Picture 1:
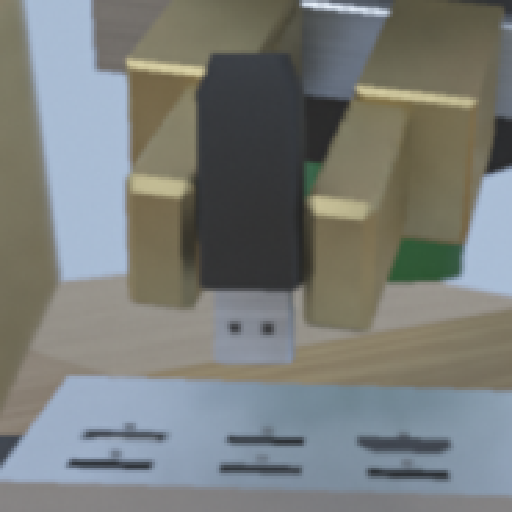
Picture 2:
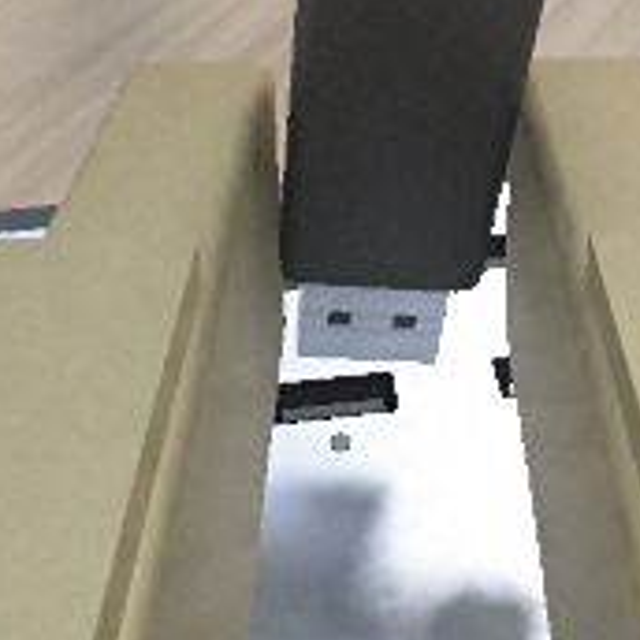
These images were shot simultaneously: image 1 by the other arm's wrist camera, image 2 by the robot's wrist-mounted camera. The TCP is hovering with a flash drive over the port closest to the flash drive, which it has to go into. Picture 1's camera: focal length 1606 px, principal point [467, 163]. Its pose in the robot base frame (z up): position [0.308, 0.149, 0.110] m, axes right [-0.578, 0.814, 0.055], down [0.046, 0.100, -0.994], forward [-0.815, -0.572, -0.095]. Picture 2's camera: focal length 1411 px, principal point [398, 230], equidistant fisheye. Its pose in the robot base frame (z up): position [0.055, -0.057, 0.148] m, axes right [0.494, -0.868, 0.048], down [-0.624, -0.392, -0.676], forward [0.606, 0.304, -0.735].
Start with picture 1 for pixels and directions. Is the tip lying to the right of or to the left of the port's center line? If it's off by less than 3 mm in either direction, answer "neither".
neither
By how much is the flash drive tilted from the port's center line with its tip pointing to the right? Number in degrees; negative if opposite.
3
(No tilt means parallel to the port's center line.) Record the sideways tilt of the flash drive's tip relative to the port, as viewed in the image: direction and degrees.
Right, 3°
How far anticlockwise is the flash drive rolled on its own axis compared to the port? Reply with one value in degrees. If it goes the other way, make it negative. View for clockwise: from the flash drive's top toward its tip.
-9
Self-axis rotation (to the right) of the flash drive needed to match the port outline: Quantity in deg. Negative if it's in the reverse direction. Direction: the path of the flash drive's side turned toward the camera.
9
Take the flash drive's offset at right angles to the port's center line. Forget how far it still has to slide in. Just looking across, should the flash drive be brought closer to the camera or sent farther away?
closer
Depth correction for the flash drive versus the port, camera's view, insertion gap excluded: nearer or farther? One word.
nearer
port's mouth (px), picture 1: [265, 440]
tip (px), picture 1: [255, 360]
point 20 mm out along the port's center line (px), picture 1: [271, 315]
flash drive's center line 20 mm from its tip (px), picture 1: [253, 236]
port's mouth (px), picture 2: [332, 397]
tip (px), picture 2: [365, 341]
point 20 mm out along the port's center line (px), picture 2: [334, 256]
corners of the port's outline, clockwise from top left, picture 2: [263, 384], [392, 370], [401, 411], [269, 426]
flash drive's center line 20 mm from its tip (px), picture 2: [389, 177]
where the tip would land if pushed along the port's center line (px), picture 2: [362, 421]
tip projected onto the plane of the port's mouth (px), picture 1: [252, 434]
